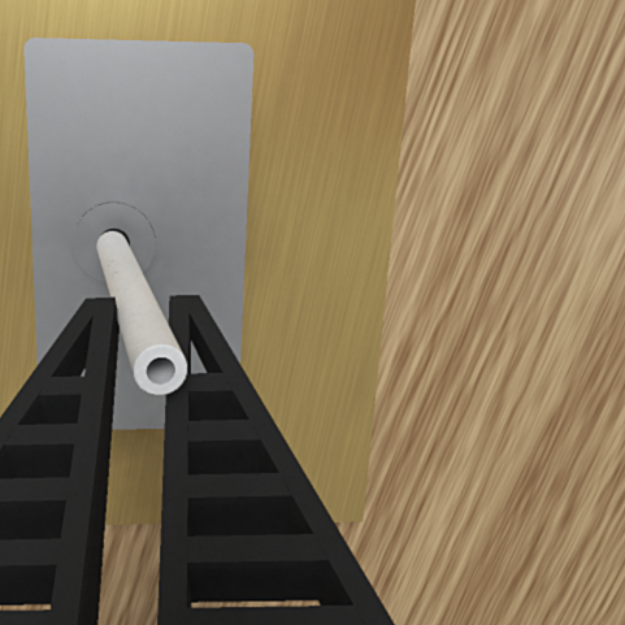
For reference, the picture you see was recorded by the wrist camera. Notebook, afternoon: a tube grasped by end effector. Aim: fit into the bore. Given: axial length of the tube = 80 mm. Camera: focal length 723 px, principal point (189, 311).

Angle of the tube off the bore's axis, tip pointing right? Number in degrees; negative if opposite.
-7
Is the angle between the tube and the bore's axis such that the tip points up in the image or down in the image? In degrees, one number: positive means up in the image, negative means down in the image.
1
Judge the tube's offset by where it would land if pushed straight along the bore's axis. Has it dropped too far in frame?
No
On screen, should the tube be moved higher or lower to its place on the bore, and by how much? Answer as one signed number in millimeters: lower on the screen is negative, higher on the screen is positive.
-1.4 mm
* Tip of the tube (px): (112, 246)
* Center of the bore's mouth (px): (114, 243)
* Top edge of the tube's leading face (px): (111, 231)
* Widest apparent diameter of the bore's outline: 32 px
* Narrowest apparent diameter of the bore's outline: 30 px
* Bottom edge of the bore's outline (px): (114, 259)
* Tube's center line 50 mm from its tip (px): (135, 306)
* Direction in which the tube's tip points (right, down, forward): [-0.18, -0.29, 0.94]
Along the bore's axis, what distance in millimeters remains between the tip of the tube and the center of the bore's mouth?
Unclear from nearly end-on: roughly 7 to 26 mm. A side view would help.
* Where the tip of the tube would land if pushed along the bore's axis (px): (114, 238)
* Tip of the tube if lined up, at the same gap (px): (112, 252)
